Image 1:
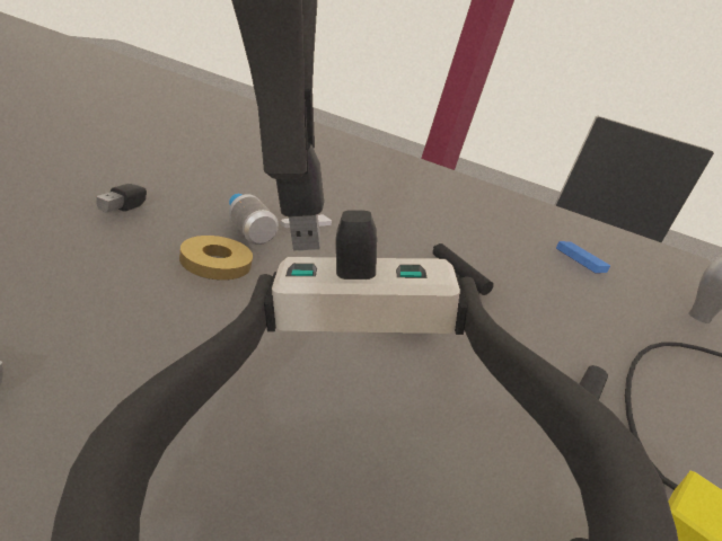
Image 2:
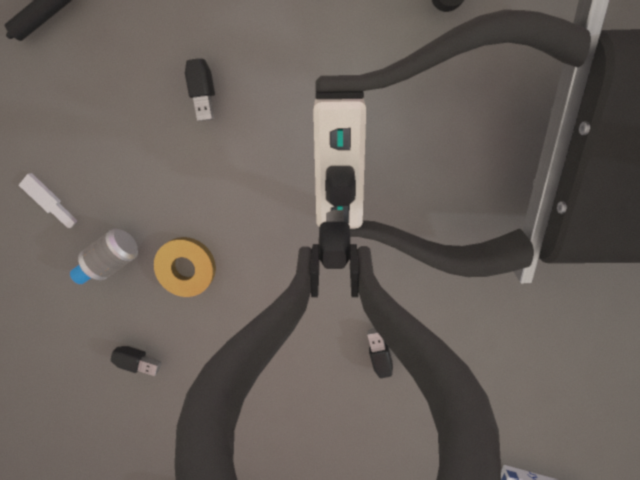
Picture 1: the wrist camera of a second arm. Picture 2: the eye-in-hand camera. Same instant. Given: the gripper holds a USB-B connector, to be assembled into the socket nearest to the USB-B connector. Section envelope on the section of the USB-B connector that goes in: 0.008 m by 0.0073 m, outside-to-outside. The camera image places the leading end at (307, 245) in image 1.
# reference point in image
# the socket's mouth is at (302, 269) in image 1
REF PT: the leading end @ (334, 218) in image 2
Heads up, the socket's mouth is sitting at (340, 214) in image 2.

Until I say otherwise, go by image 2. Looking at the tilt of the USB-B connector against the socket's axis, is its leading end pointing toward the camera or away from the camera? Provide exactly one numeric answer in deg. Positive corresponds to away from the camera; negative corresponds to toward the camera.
-4
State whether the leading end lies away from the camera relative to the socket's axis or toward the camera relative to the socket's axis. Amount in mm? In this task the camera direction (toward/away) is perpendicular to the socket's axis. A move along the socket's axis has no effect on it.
2 mm toward
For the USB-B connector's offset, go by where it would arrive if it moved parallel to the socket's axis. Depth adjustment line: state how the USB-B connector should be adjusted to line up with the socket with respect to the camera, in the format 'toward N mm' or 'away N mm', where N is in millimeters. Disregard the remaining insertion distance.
away 2 mm
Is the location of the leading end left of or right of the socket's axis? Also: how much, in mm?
2 mm left
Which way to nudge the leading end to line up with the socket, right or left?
right
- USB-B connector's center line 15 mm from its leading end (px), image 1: (302, 199)
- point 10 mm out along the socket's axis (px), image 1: (300, 240)
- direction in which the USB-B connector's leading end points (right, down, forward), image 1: [0.07, 0.87, 0.50]
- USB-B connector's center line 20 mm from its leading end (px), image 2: (334, 244)
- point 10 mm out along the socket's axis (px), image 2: (340, 224)
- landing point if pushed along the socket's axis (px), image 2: (334, 210)
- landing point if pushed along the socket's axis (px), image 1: (309, 266)
